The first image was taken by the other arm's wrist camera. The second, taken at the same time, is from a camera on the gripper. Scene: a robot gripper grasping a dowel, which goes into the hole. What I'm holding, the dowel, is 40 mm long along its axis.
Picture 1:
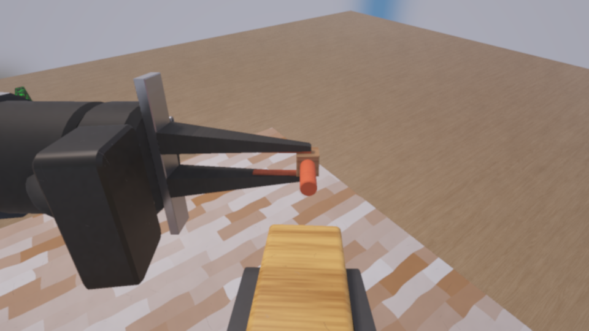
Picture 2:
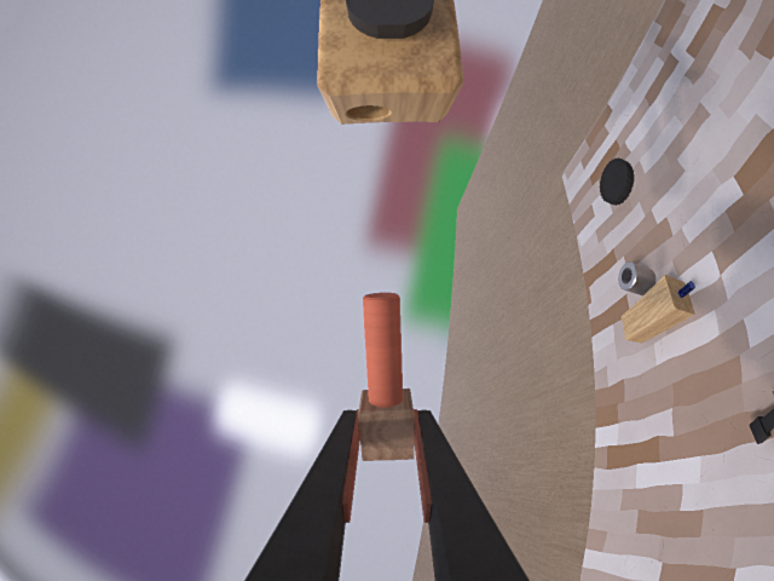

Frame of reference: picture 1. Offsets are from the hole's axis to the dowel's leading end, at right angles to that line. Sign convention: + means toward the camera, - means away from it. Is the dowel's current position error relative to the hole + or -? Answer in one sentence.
The error is -.
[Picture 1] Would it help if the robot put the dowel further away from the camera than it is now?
No
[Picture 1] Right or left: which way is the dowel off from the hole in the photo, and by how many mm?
Left, 2 mm
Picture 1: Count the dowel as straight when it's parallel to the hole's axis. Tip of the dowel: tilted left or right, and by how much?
Right by 2.0°
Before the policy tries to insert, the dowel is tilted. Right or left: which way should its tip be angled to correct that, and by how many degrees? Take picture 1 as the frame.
Left, 2.0 degrees
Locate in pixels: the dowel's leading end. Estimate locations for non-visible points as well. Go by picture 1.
(308, 188)
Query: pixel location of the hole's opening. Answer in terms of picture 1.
(311, 243)
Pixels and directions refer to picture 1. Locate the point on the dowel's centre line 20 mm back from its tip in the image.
(307, 170)
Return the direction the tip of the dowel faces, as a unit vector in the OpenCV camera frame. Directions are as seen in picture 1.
[-0.03, 0.41, -0.91]
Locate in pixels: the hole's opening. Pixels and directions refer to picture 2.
(368, 113)
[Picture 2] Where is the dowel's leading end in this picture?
(381, 294)
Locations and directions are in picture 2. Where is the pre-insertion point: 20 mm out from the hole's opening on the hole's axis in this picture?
(370, 198)
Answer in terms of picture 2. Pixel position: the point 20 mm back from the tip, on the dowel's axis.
(384, 378)
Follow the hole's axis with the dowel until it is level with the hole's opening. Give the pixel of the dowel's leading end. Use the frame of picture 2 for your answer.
(375, 110)
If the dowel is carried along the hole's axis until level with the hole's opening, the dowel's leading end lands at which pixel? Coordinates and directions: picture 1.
(306, 247)
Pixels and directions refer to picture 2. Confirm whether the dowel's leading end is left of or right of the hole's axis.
right
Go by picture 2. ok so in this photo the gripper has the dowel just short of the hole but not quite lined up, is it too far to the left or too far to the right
too far to the right
